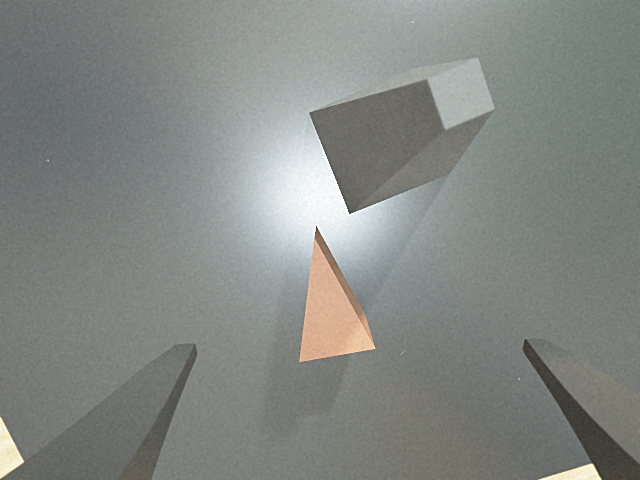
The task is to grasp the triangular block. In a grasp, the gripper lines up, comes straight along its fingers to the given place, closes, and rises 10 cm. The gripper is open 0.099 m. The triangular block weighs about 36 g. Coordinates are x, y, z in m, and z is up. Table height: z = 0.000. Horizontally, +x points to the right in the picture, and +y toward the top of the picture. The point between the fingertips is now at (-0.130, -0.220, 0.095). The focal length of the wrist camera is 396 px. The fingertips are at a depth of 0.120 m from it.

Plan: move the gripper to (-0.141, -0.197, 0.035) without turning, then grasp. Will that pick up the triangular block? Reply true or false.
true

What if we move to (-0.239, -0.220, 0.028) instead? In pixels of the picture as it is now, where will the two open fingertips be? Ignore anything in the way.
(11, 287) and (219, 284)

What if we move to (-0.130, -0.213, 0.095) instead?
(195, 324) and (525, 319)
